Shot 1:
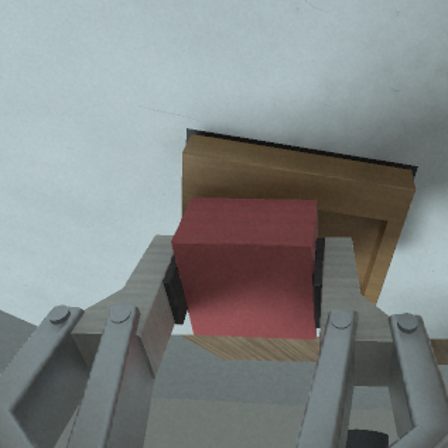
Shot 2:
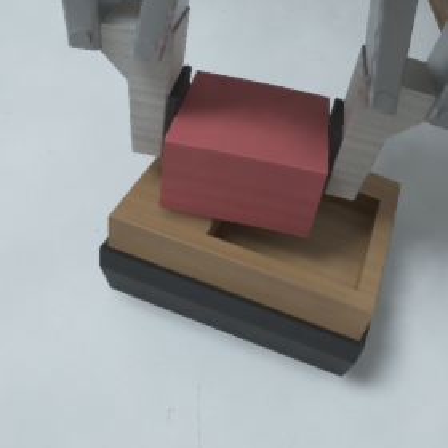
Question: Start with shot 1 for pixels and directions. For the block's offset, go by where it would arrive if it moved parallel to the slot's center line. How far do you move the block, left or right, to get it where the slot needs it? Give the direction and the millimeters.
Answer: 18 mm right

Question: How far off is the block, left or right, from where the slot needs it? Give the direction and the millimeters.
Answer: 18 mm left

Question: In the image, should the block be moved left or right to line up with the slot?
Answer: Right

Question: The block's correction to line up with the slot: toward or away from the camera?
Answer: Away

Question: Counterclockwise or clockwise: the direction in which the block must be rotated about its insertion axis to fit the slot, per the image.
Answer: clockwise

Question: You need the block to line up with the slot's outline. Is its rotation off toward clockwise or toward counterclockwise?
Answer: It's off toward counterclockwise.

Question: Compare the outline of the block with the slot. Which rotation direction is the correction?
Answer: Clockwise
